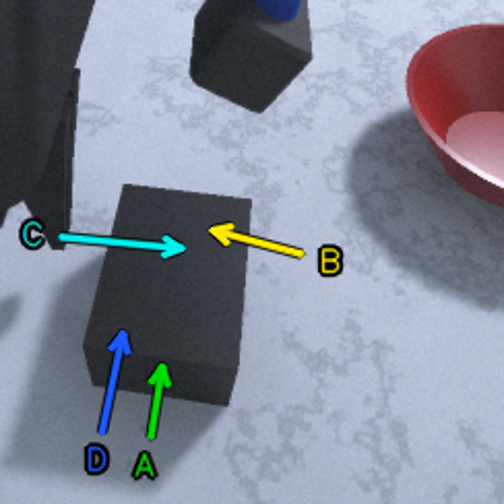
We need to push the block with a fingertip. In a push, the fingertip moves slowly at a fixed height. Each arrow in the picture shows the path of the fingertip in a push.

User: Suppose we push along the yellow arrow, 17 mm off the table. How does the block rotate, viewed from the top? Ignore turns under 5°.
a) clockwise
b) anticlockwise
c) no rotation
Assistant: b

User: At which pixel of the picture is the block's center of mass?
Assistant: [173, 290]

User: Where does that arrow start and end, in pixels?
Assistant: From [300, 253] to [212, 230]
